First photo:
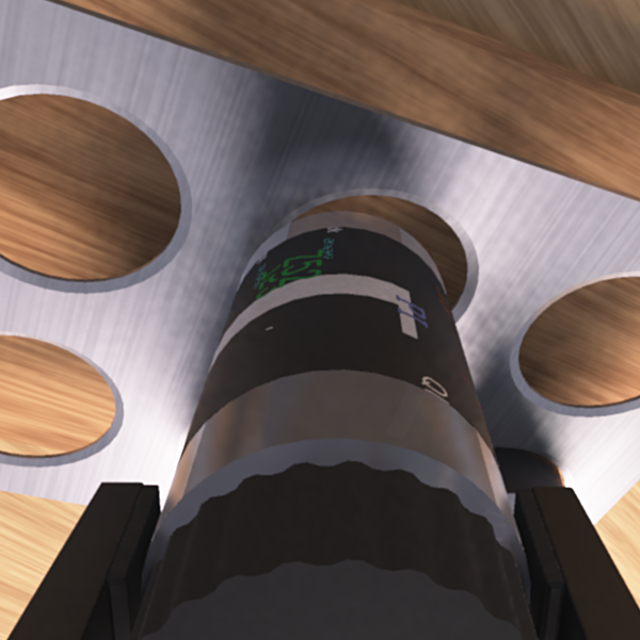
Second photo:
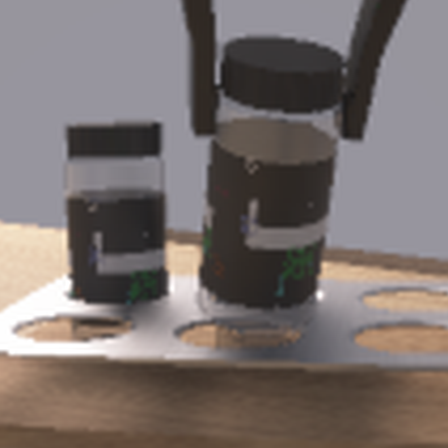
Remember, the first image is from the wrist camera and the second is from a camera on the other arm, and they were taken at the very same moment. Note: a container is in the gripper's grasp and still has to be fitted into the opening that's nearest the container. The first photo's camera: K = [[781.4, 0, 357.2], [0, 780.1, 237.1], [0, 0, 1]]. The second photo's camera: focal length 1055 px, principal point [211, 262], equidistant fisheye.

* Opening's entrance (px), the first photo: [366, 282]
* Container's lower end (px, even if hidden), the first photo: [341, 306]
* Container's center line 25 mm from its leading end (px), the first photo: [340, 374]
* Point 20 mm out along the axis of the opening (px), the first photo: [373, 359]
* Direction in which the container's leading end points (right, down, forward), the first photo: [-0.01, -0.33, 0.94]
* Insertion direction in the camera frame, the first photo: [-0.05, -0.61, 0.79]
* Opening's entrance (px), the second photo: [240, 331]
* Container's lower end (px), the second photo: [255, 308]
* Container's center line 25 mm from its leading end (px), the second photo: [263, 238]
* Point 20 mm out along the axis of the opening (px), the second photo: [239, 270]
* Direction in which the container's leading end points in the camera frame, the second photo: [-0.08, 0.88, 0.47]
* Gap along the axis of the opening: 7.4 mm
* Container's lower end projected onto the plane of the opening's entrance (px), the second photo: [255, 331]
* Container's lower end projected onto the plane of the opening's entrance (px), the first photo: [340, 280]
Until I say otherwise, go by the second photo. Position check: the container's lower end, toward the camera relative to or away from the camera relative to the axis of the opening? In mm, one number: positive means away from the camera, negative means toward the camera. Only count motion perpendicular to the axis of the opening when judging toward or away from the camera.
0.3
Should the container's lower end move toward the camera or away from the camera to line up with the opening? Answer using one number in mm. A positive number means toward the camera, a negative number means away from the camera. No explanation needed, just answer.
0.3
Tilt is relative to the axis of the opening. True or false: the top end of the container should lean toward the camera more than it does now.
False
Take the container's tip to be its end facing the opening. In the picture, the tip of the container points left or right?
left
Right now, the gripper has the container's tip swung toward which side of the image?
Left
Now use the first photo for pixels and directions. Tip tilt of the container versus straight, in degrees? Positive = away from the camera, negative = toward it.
+19°
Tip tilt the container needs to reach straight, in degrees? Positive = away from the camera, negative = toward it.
-19°
